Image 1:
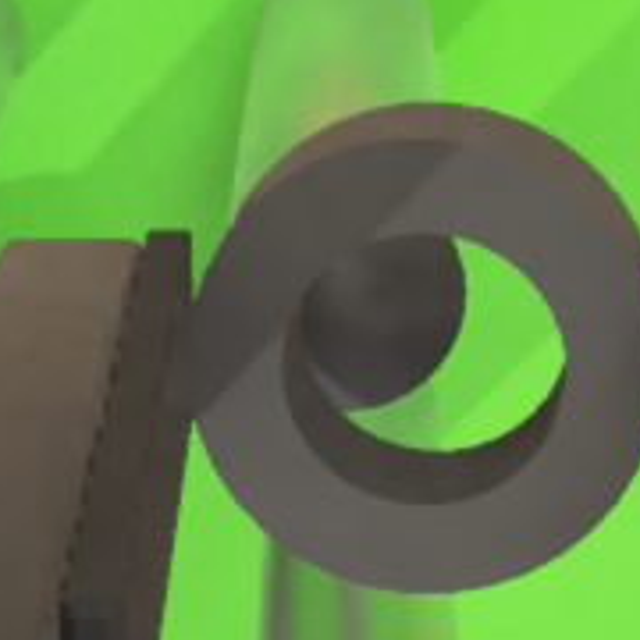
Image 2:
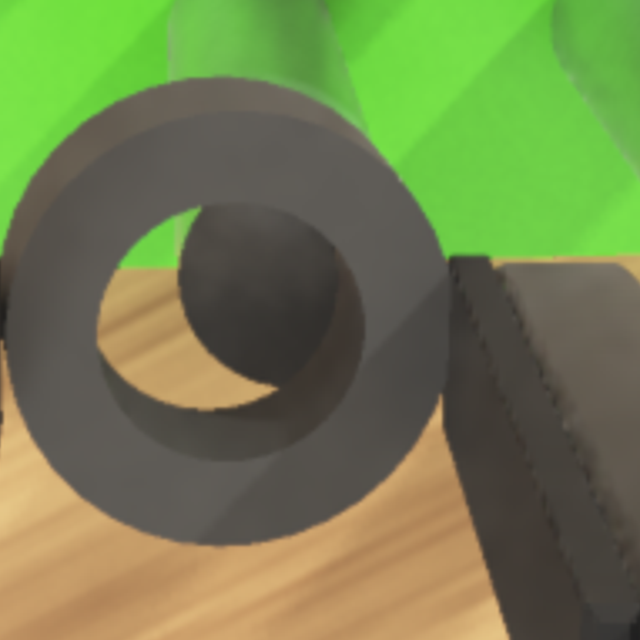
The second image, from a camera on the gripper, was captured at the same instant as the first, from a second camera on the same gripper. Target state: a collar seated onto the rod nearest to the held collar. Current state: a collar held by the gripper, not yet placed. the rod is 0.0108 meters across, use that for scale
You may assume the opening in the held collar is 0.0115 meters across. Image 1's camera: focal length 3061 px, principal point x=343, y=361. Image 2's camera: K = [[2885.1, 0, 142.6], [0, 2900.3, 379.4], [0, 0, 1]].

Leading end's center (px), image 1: x=434, y=322
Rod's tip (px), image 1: x=343, y=294
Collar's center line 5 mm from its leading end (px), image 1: x=426, y=355
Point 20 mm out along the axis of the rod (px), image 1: x=343, y=444
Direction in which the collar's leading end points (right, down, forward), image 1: [0.10, -0.29, 0.95]
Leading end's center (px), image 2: x=211, y=287
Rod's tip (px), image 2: x=294, y=276
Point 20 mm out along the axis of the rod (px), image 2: x=320, y=412
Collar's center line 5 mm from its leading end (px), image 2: x=225, y=319
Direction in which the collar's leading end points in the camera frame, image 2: [-0.10, -0.31, 0.95]
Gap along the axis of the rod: 3.0 mm
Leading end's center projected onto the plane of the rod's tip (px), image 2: x=210, y=269
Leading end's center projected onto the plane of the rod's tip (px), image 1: x=432, y=302
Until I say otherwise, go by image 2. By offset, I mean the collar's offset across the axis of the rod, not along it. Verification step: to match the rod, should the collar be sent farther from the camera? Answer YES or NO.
YES
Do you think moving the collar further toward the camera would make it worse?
Yes
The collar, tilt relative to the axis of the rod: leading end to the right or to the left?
Left
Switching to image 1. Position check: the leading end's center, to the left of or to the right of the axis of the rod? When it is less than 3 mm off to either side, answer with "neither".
Right
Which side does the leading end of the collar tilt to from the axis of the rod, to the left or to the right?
Right
